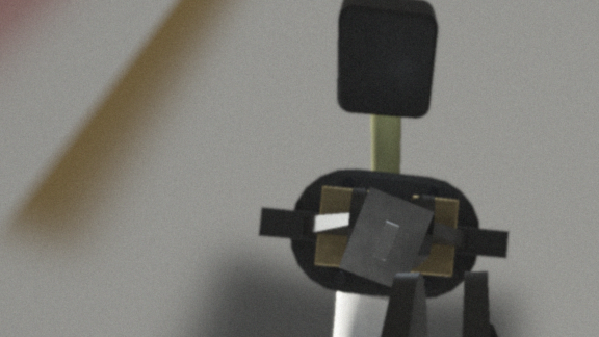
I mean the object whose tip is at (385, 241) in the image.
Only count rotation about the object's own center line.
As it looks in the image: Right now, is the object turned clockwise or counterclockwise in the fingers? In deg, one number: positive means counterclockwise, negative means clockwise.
-16

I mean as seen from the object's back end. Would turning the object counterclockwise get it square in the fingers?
no

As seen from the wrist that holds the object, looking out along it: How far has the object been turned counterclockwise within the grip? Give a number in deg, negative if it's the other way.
16

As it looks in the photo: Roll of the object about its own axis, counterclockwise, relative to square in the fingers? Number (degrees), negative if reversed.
-16

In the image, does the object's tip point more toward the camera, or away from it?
toward
